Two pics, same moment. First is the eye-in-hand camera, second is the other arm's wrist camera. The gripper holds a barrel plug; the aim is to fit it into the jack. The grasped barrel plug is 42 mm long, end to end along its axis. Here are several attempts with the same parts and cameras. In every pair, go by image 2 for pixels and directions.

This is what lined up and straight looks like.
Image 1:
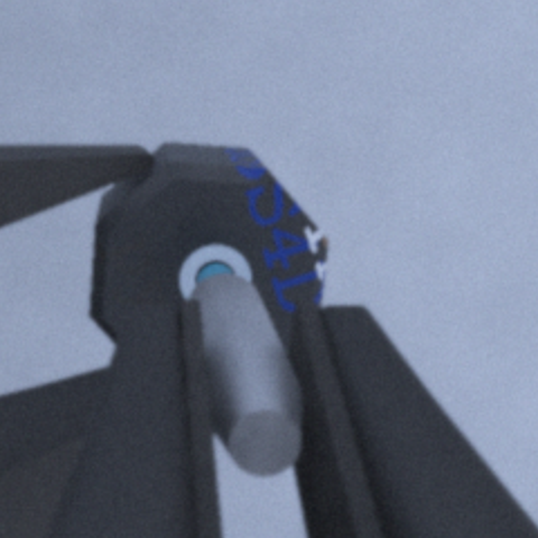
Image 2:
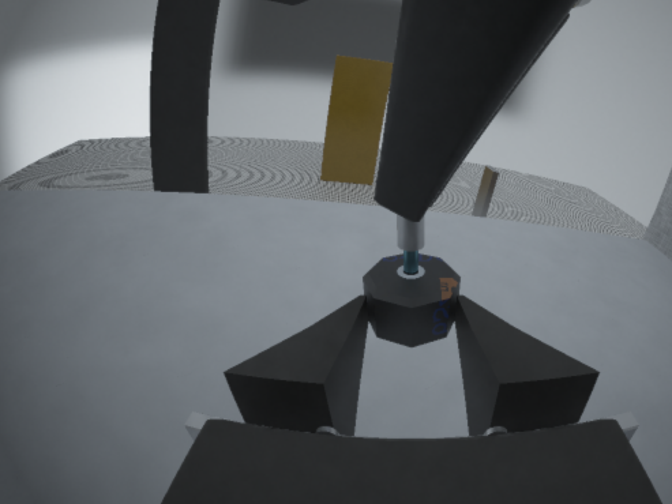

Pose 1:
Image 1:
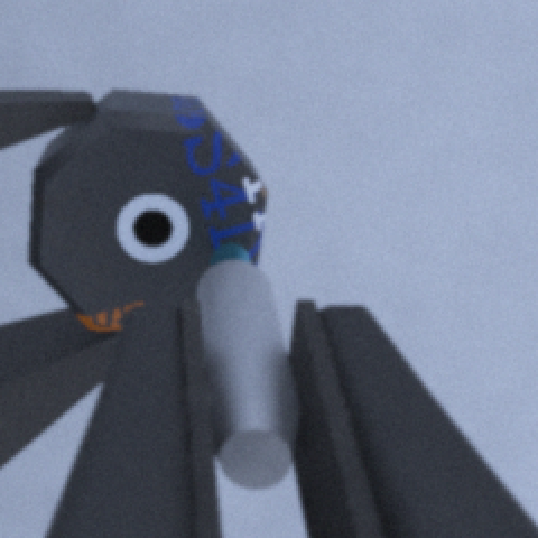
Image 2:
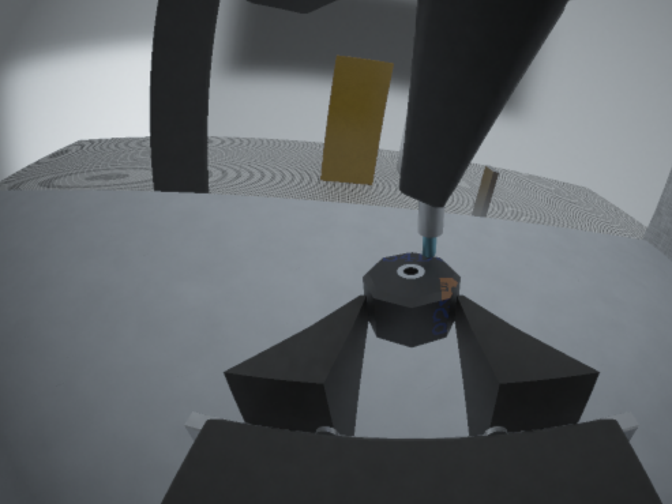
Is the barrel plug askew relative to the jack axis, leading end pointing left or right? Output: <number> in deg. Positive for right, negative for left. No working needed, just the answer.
-1.4

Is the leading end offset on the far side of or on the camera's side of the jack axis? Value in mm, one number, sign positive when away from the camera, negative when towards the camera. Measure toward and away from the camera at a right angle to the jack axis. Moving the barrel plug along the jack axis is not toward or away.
10

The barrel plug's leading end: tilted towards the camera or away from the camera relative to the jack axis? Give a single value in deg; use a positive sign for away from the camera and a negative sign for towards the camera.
4.2

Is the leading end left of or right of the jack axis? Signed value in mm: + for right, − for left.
7
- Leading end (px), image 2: (428, 255)

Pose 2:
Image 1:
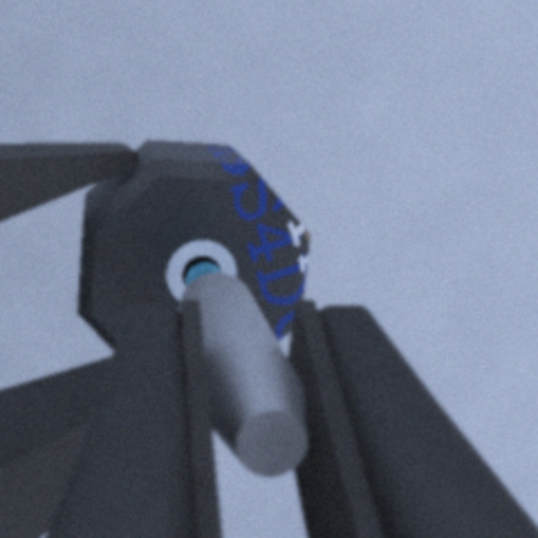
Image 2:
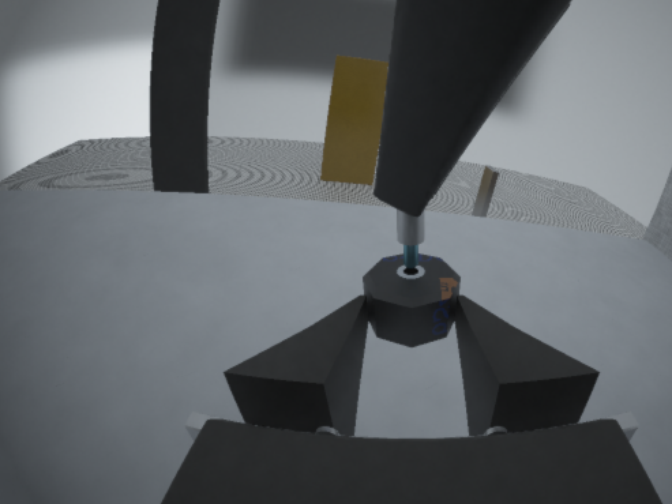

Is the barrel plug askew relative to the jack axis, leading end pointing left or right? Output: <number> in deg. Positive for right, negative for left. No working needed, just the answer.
0.0

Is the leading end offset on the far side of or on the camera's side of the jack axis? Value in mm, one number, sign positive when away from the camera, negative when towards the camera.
0

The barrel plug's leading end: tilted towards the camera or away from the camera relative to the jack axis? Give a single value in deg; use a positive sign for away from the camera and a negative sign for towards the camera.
-0.1

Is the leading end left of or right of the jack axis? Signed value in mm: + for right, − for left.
0
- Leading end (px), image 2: (410, 265)
